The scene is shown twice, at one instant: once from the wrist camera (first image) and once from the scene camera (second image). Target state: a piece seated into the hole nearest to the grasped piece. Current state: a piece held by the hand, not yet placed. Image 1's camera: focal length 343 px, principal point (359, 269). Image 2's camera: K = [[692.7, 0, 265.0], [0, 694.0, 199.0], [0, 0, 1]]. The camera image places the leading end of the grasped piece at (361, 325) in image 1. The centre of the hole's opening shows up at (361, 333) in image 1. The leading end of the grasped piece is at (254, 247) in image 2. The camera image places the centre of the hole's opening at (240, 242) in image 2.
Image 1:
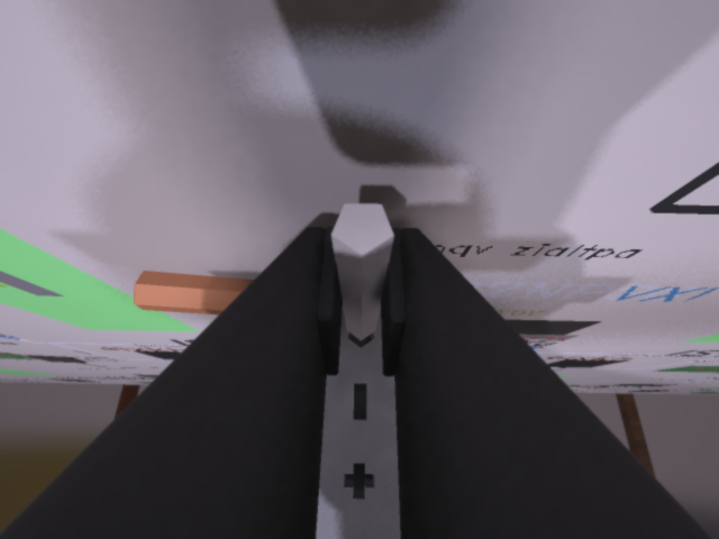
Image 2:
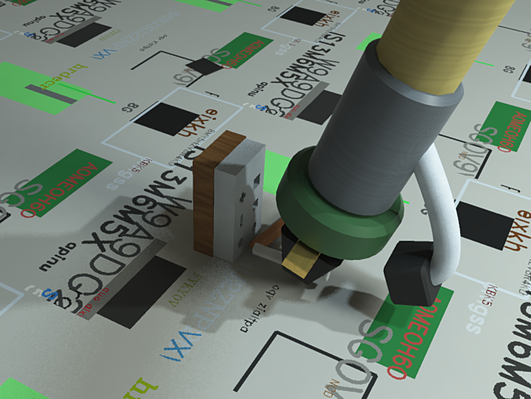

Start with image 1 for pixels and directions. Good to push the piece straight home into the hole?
Yes. It's lined up and straight, so slide it straight in.
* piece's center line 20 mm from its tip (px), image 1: (361, 301)
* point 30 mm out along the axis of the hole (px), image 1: (361, 302)
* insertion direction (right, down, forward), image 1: [0.00, 0.38, 0.93]
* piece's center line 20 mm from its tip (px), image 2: (283, 258)
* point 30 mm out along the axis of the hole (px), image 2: (283, 258)
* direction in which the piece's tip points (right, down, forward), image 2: [-0.89, -0.32, 0.32]
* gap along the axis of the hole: 9.9 mm
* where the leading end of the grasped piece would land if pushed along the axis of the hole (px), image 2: (240, 242)
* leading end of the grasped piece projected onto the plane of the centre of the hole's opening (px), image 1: (361, 333)

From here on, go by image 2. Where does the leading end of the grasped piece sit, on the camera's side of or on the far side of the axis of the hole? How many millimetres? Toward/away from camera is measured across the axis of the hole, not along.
0.0 mm
